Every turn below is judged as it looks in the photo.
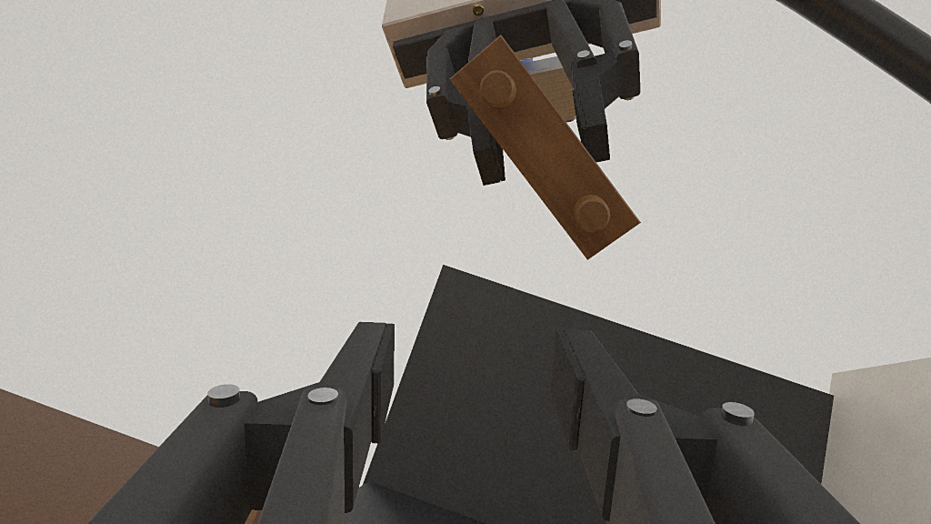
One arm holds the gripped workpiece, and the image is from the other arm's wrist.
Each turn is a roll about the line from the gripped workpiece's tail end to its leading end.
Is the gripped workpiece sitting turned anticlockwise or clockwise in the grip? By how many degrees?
26 deg anticlockwise
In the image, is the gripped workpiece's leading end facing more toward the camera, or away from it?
Toward
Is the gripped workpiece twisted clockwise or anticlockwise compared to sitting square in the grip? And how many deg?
26 deg anticlockwise
